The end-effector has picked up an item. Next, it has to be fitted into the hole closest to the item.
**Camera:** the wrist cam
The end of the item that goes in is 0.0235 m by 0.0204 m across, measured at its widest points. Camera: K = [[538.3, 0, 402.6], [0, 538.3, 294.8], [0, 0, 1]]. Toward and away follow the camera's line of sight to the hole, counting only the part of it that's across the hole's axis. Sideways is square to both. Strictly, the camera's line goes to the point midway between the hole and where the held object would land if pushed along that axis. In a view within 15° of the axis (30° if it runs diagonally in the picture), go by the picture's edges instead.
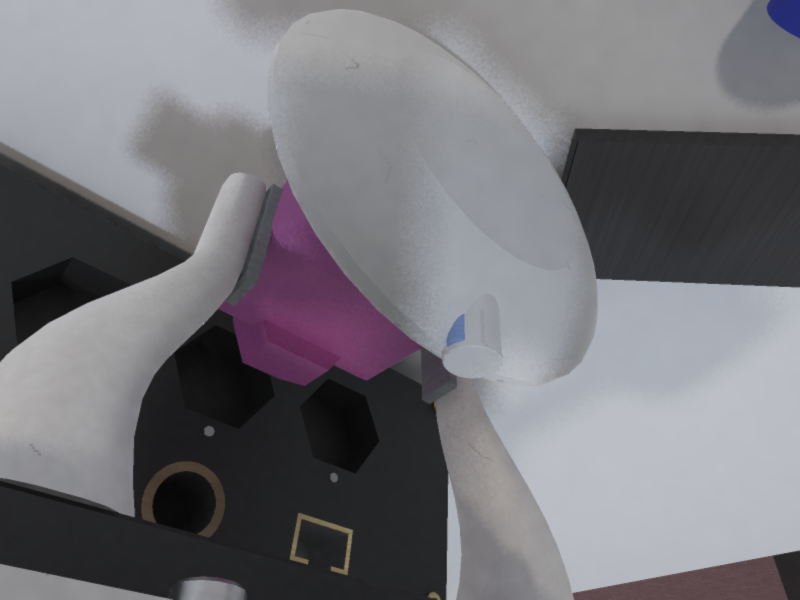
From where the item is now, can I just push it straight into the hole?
Yes. It's lined up and straight, so push it straight in.
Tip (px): (269, 341)
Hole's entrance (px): (226, 375)
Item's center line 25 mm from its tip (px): (344, 280)
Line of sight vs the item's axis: 38 deg
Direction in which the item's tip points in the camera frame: [-0.65, 0.45, 0.61]
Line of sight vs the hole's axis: 33 deg
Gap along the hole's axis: 18.2 mm
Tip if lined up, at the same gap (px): (269, 341)
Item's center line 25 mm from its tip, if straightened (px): (345, 280)
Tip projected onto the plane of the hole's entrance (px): (226, 375)
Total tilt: 0 deg
